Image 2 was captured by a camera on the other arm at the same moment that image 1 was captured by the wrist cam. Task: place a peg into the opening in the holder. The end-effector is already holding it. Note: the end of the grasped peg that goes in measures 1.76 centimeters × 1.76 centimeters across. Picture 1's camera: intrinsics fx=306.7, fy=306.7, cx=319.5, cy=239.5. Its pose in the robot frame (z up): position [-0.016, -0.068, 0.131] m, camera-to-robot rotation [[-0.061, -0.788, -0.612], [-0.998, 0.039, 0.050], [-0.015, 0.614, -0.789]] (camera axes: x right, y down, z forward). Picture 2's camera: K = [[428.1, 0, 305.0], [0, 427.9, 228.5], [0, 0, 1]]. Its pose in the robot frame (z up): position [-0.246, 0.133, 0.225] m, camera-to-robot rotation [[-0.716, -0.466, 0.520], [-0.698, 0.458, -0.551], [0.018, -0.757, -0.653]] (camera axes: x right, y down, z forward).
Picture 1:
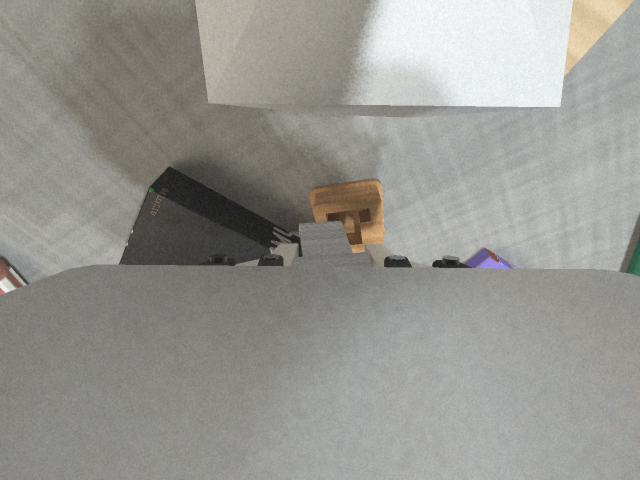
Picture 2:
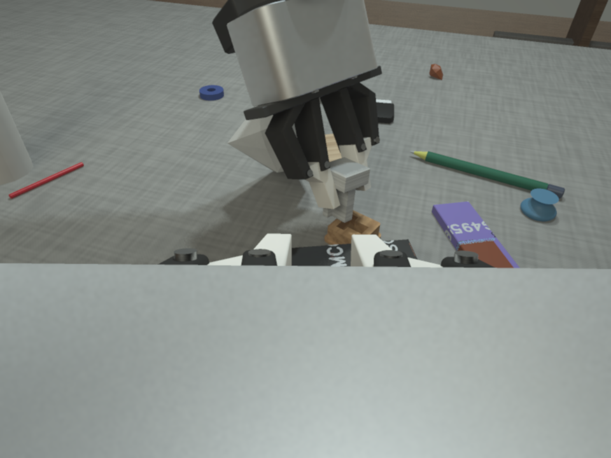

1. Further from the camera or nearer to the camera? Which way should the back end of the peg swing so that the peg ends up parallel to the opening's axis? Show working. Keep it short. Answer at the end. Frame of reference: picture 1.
If it were straight, the peg would be seen about 38° from end-on
It's seen about 33° from end-on
Its back end leans 38 - 33 = 5° nearer to the camera, so its tip points further from the camera
So: Further
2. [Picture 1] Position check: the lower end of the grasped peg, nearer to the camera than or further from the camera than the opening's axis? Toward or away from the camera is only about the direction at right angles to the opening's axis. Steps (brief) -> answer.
Picture 1: tip at [320, 239], opening at [350, 228]
Picture 2: tip at [339, 216], opening at [354, 225]
Let g be the gap along the axis, d the offset away from picture 1's camera, and s the offset to the right in picture 1
s ≈ -13.6 mm
In picture 1 it looks 3.2 mm out along the axis: 0.59 g + 0.81 d + 0.06 s = 3.2
In picture 2 it looks 4.8 mm out along the axis: 0.77 g - 0.36 d + 0.53 s = 4.8
Solving: g = 13.4 mm, d = -4.8 mm
So: Nearer
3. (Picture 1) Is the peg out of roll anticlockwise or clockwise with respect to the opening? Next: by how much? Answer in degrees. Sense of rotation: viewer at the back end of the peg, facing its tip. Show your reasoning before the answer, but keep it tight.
Across its tip, its midline runs from [301, 240] to [339, 238]
Matched to the opening, that would run from [301, 243] to [338, 235]
So it's rolled about 10° clockwise
So: 10 deg clockwise
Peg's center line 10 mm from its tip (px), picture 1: [323, 252]
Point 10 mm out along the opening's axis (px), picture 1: [351, 241]
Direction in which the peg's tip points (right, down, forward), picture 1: [-0.12, -0.54, 0.83]
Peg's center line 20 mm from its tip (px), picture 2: [342, 192]
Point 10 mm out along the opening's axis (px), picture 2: [355, 215]
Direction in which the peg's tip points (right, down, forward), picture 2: [-0.06, 0.85, 0.53]
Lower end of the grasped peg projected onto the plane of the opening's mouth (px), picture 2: [338, 230]
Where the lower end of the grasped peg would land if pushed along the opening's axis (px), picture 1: [320, 221]
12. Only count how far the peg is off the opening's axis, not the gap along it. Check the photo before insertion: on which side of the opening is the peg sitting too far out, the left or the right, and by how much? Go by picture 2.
The left, 11.7 mm
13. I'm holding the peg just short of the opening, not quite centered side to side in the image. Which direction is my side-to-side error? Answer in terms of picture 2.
Leftward.
